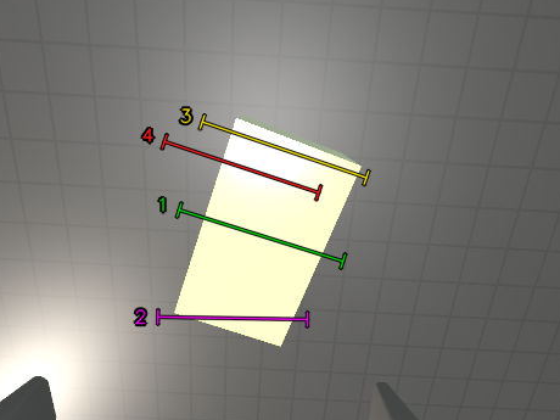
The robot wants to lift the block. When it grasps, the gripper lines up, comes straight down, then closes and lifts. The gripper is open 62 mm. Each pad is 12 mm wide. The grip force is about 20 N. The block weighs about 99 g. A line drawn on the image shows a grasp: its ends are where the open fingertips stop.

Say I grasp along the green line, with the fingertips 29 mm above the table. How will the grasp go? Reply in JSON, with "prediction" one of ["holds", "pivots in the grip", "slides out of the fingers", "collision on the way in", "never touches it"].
{"prediction": "holds"}
